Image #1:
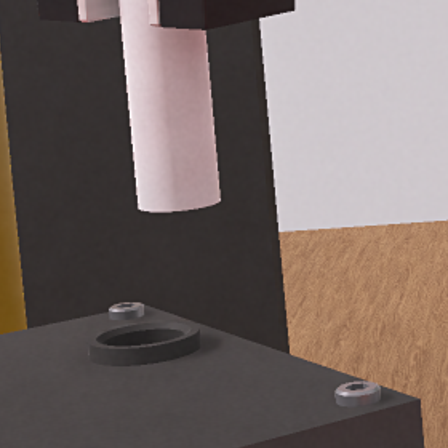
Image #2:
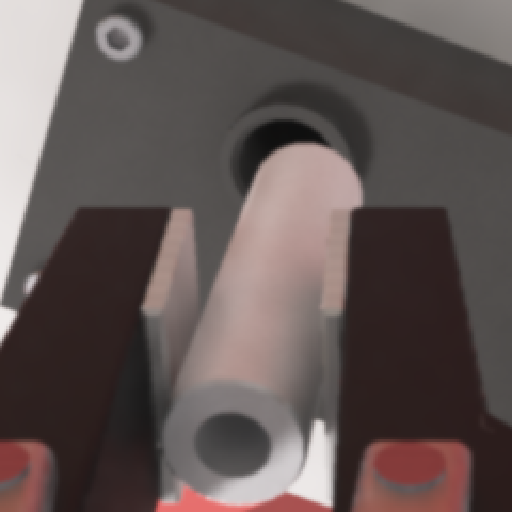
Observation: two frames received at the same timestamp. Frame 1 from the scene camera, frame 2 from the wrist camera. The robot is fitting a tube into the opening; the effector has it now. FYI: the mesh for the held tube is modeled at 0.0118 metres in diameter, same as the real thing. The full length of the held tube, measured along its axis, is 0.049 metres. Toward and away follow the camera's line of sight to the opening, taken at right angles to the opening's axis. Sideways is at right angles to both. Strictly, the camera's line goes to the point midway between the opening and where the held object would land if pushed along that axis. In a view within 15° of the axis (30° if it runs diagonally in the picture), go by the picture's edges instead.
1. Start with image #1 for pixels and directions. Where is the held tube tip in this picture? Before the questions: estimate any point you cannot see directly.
(179, 203)
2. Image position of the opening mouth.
(143, 333)
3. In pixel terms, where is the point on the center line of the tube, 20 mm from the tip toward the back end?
(167, 65)
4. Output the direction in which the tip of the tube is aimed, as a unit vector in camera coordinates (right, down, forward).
[0.08, 0.99, 0.11]
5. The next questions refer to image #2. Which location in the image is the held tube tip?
(307, 194)
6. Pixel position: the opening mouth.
(286, 168)
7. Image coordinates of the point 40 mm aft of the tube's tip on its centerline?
(251, 383)
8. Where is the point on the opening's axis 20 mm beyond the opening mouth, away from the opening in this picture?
(258, 235)
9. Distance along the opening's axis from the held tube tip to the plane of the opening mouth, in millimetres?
18.5 mm
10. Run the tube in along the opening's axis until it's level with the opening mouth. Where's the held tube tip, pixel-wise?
(329, 135)
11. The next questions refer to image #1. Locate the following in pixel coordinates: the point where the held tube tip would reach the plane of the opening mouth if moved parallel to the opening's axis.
(191, 329)
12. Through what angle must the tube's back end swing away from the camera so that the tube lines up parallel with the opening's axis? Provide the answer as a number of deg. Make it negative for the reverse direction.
1
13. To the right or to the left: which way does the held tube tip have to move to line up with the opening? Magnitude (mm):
left, 6.9 mm
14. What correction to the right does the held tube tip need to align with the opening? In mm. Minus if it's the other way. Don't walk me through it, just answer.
-6.9
